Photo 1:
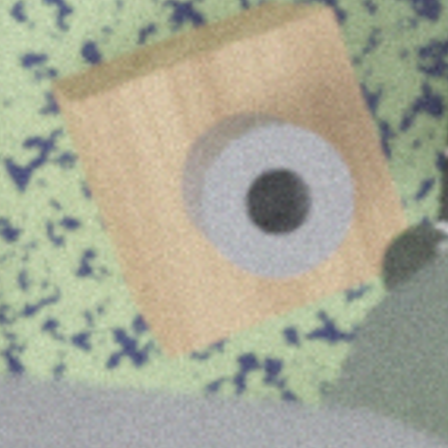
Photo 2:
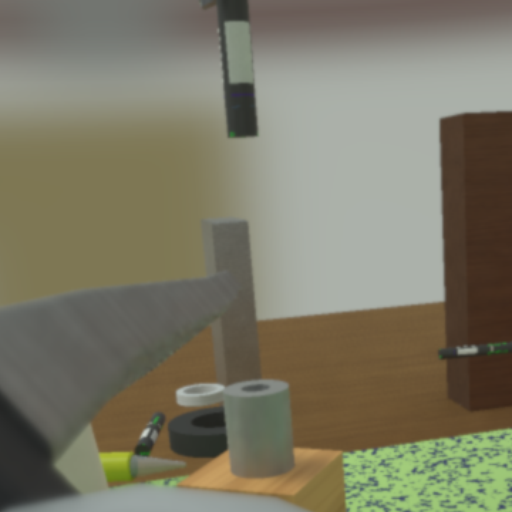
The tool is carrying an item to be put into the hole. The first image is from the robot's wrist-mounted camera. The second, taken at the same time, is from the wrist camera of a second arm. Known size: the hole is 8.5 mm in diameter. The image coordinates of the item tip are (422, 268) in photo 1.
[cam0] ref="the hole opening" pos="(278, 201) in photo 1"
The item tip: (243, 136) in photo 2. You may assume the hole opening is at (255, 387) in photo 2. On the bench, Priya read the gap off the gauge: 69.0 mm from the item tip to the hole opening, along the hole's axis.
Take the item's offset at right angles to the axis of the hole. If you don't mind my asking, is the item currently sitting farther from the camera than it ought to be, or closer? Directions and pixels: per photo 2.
closer
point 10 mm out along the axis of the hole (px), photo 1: (292, 210)
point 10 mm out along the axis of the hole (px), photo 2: (252, 353)
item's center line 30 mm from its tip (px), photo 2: (233, 15)
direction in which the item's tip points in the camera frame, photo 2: [0.05, 0.97, 0.24]
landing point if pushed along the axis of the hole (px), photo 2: (264, 388)
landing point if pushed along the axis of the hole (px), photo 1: (300, 193)
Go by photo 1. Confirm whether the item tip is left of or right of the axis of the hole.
right
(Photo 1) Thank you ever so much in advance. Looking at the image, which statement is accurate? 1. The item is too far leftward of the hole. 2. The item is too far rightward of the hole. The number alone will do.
2
